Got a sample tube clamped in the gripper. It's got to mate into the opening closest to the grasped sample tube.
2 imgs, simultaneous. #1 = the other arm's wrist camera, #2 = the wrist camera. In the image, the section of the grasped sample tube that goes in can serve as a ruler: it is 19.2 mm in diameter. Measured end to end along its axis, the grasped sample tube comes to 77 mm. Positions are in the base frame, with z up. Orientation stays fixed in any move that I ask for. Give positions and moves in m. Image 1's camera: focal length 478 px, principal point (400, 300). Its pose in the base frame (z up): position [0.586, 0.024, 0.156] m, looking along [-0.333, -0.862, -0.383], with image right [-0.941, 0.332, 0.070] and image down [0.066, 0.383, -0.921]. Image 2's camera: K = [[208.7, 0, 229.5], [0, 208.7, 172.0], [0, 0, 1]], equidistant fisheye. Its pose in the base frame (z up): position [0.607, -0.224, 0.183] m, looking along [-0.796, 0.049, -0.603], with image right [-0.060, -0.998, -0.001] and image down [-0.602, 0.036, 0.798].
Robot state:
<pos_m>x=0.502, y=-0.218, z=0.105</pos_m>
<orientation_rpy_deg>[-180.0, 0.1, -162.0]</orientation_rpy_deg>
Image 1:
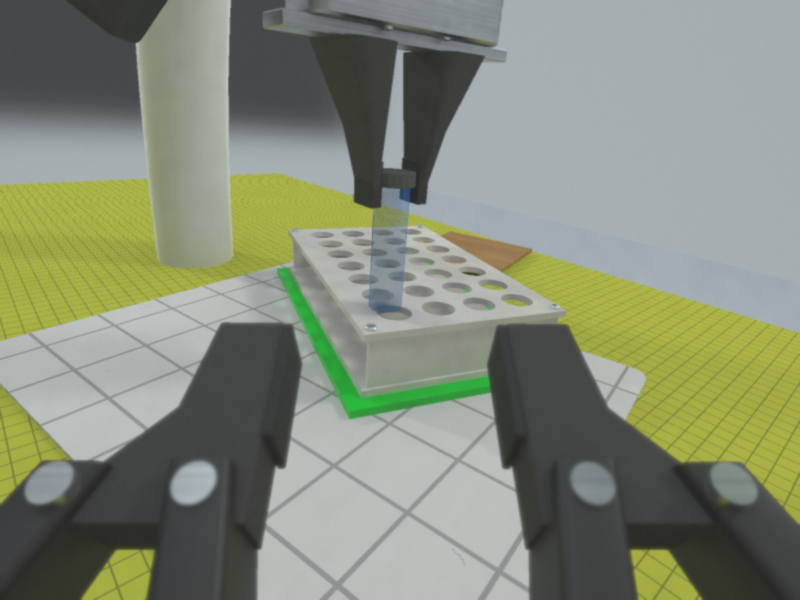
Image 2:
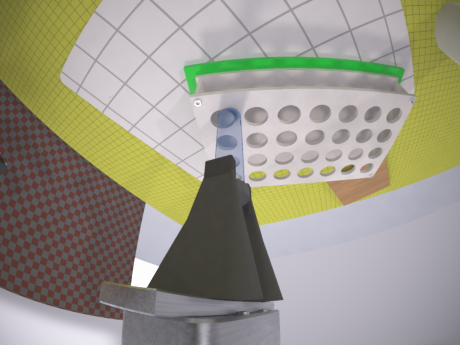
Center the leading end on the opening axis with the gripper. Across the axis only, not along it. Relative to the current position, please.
x=-0.004, y=0.006, z=0.000
